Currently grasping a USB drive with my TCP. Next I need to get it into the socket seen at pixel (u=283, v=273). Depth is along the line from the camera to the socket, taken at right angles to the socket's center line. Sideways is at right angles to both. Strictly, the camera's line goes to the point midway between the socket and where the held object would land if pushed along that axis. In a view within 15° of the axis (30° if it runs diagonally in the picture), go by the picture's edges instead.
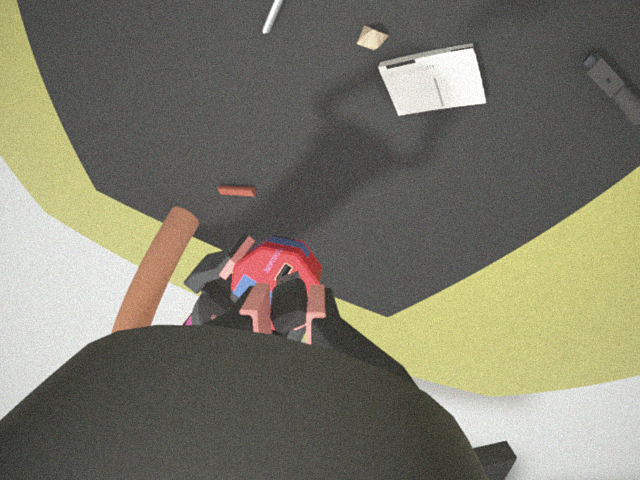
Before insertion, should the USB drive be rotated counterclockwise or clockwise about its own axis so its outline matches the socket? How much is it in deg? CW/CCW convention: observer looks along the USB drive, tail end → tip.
35° counterclockwise
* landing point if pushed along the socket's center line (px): (296, 261)
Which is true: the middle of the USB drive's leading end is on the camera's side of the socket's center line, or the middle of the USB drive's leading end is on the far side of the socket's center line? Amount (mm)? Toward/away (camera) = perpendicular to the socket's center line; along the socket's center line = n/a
10.3 mm to the camera's side
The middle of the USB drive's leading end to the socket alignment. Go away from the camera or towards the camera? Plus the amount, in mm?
10.3 mm away
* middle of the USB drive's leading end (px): (288, 278)
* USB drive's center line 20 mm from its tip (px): (289, 297)
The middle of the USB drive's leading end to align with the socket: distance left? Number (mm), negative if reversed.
3.6
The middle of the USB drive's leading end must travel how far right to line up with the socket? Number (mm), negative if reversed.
-3.6
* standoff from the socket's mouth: 28.9 mm
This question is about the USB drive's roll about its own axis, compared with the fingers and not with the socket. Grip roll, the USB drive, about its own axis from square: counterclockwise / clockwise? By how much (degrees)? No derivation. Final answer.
23° counterclockwise
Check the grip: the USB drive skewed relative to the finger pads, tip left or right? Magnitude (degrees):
6° left
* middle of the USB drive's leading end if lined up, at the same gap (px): (274, 291)
